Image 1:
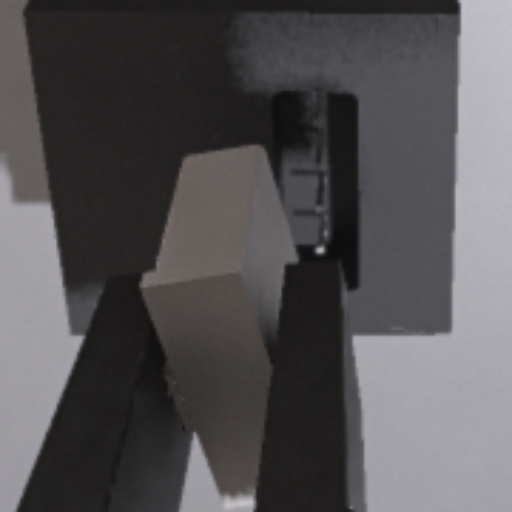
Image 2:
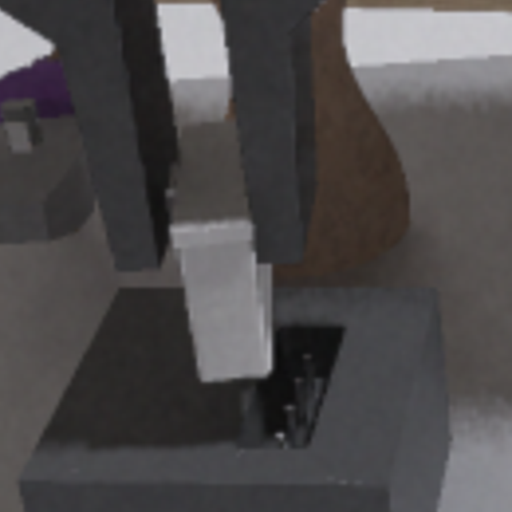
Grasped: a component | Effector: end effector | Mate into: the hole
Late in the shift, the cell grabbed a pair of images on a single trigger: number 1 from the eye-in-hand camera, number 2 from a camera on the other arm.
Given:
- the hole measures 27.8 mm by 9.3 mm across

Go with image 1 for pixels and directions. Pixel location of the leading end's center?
(255, 251)

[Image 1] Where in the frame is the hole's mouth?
(317, 195)

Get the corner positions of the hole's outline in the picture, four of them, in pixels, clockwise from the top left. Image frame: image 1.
(270, 91), (357, 91), (360, 291), (280, 291)

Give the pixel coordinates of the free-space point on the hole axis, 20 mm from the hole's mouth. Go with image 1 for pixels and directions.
(304, 319)

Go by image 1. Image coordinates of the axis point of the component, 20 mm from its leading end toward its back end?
(233, 389)

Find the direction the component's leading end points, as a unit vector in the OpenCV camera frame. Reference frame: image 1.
[-0.04, -0.48, 0.87]

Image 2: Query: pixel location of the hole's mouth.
(292, 384)

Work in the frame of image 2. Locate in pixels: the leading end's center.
(237, 320)

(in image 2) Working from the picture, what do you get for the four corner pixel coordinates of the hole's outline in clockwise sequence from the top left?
(279, 325), (347, 325), (307, 449), (232, 449)

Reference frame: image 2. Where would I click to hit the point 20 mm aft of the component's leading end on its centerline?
(215, 178)

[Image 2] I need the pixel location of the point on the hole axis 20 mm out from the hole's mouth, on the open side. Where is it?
(273, 247)

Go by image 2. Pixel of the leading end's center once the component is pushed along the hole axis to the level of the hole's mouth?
(247, 384)

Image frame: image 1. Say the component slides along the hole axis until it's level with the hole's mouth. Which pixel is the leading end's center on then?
(264, 196)

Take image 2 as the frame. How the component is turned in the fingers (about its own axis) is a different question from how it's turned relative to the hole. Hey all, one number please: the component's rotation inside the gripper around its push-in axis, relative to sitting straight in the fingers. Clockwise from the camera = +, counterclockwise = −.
-7°

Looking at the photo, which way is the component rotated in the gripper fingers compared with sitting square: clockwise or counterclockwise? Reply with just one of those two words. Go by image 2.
counterclockwise

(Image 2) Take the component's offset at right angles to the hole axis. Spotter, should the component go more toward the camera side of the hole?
Yes

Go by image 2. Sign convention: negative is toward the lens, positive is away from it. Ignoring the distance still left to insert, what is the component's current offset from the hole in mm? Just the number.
1.6

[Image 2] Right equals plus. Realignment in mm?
5.7 mm

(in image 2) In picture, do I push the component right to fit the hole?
Yes

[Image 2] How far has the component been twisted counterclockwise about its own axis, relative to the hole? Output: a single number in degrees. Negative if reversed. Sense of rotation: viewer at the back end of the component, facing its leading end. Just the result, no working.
12

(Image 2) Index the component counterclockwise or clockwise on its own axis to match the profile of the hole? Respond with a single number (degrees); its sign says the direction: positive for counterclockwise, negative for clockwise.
-12

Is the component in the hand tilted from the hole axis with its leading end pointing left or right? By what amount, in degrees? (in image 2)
0°
